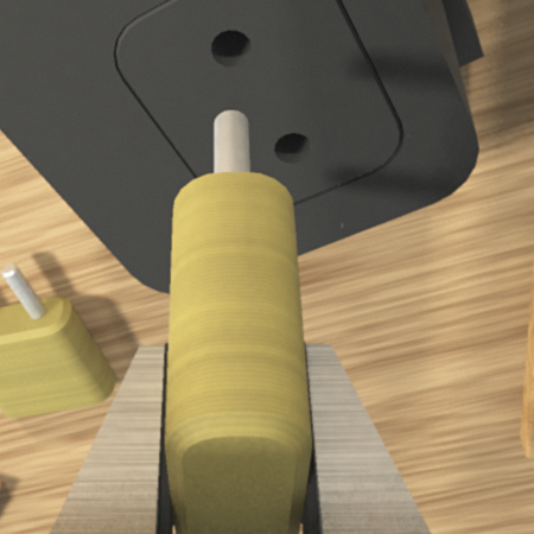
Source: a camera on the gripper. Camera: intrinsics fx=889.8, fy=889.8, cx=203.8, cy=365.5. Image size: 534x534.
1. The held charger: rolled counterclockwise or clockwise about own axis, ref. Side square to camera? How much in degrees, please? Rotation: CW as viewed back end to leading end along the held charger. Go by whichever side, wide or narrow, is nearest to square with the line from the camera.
1 deg clockwise
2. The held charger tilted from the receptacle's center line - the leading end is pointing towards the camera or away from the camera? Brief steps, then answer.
If it were straight, the held charger would be seen about 39° from end-on
It's seen about 42° from end-on
Its back end leans 42 - 39 = 3° away from the camera, so its leading end points towards the camera
Answer: towards
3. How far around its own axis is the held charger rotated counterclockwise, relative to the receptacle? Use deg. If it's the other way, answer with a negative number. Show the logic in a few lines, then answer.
Across its leading end, its midline runs from [215, 178] to [246, 178]
Matched to the receptacle, that would run from [217, 184] to [244, 172]
So it's rolled about 29° clockwise
Answer: -29
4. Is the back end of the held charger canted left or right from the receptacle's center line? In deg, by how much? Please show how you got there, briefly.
Leading end at [231, 178]
50 mm back along its center line: [237, 511]
If it were straight, that would be at [224, 499]
The difference has a component of 13.2 px right
At about 9.85 px/mm, that's 13.2 / 9.85 = 1.3 mm
Its back end leans asin(1.3 / 50) = 1° that way, so its leading end points left
Answer: 1 deg right
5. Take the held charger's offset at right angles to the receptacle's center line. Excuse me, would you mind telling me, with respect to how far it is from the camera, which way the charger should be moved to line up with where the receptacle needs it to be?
Nearer the camera
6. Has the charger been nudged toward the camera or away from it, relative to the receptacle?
Away from it
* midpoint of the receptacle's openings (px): [263, 101]
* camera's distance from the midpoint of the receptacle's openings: 13.4 cm
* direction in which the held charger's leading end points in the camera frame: [0.00, -0.81, 0.59]
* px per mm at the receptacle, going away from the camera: 6.0
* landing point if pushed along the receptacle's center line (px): [232, 115]
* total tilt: 3 deg
